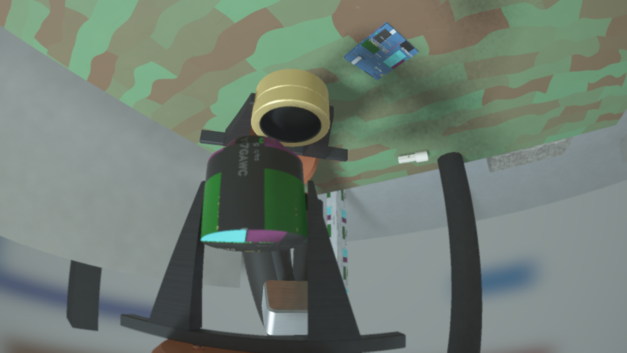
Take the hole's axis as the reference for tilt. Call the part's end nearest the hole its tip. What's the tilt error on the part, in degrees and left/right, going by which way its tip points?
4.0° left
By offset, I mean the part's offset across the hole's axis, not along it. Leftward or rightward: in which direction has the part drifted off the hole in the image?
Leftward
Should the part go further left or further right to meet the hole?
right
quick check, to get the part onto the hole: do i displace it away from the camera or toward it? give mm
away from the camera, 8 mm
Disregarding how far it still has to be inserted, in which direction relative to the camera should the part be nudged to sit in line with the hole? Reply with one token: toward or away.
away
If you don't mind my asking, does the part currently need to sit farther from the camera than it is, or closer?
farther
